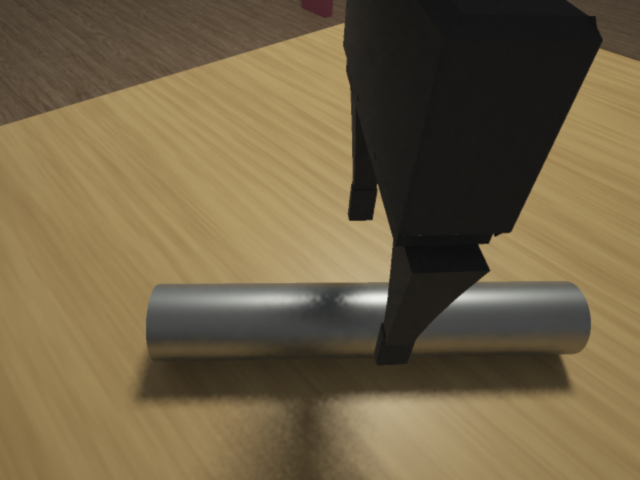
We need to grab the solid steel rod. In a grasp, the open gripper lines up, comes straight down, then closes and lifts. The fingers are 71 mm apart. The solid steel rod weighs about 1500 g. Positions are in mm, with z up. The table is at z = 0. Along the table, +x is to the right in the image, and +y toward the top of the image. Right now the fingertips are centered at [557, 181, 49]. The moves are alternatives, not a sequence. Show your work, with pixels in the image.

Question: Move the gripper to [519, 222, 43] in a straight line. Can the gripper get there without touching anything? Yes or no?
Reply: Path of the gripper's tip: [373, 277] to [289, 220]
Height above the table: 49 mm to 43 mm
Nothing is in the way.
Answer: Yes

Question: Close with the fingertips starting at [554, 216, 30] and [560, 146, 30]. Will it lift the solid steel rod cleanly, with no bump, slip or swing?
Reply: Open fingertips: [356, 248] and [381, 376]
Their height above the table: 30 mm
Way in: clear.
The fingers overlap it by 6 mm from their tips.
They meet a corner or a slope.
That's too steep for friction to hold.
Answer: No.

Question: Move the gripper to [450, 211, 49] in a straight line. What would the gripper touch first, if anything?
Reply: Path of the gripper's tip: [373, 277] to [138, 222]
Height above the table: 49 mm to 49 mm
Nothing is in the way.
Answer: Nothing
